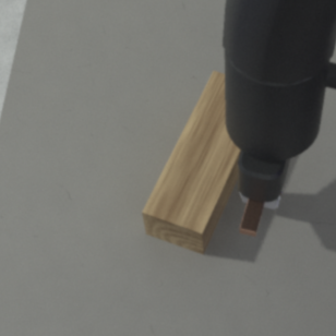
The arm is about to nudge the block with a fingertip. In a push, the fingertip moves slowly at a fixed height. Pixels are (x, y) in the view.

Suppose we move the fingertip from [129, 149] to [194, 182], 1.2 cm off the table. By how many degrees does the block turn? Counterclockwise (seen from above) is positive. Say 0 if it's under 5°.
21
